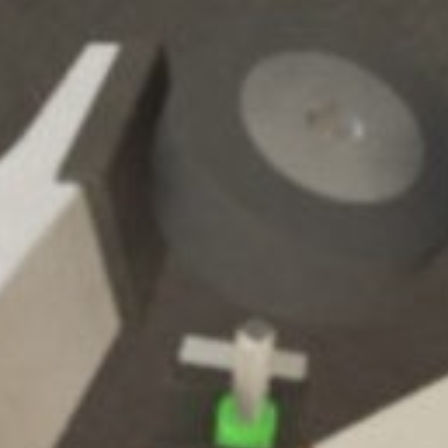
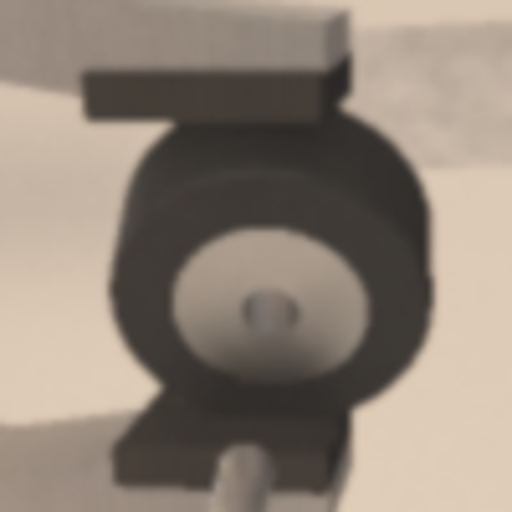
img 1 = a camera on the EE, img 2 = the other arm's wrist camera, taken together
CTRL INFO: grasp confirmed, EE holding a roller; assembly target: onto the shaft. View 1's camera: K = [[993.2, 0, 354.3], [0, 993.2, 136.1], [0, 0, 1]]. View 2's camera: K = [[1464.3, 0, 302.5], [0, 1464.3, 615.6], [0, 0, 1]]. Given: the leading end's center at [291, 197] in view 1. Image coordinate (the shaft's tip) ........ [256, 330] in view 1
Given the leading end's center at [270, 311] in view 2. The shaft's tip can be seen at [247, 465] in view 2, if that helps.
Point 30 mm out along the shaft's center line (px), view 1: [270, 210]
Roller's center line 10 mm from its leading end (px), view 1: [317, 151]
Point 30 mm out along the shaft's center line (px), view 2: [269, 343]
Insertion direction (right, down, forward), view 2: [-0.06, 0.59, -0.80]
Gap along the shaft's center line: 33.6 mm
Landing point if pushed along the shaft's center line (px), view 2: [245, 443]
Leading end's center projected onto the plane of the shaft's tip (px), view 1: [272, 334]

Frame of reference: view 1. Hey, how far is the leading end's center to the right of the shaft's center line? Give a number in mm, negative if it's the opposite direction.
2.7

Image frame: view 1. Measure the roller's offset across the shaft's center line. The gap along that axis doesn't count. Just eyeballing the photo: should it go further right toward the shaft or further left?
It should go further left.

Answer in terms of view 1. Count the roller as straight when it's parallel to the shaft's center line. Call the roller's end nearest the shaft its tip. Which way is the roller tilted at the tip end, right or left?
Left

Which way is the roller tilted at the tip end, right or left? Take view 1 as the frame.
Left

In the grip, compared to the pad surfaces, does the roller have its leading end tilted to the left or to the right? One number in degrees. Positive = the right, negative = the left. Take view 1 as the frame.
-25
